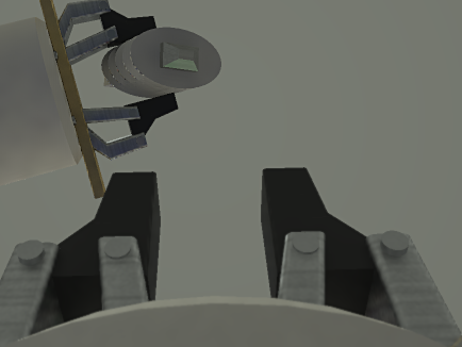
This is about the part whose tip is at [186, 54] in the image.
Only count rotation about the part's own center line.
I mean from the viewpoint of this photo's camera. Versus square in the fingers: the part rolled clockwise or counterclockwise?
clockwise
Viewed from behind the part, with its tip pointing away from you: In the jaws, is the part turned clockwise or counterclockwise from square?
counterclockwise
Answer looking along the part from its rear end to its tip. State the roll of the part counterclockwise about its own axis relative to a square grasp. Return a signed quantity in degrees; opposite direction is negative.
+19
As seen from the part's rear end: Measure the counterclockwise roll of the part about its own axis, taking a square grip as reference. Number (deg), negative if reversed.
+19
